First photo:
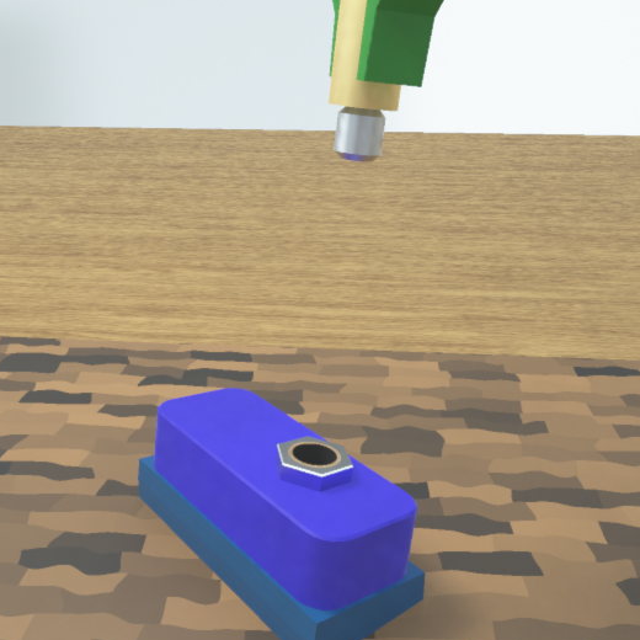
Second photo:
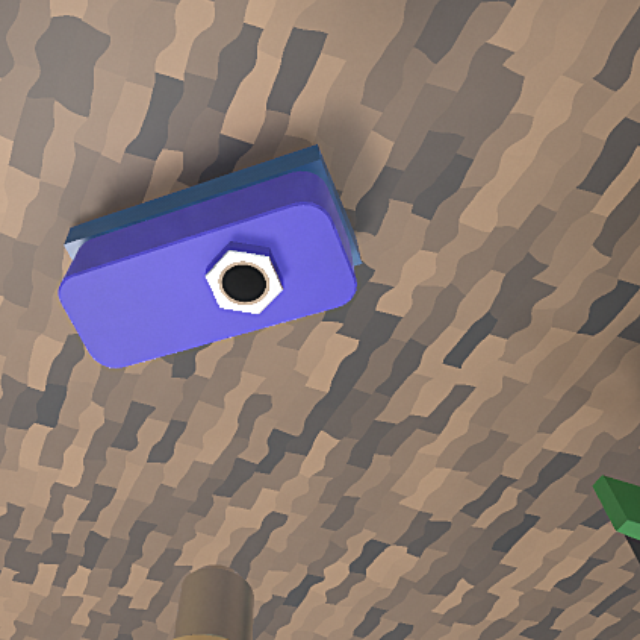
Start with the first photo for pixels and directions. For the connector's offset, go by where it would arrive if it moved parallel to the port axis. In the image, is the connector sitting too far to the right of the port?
Yes
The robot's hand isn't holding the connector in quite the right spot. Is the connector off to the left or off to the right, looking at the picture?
It's off to the right.
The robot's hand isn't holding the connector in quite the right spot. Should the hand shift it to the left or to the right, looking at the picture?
It should shift it to the left.
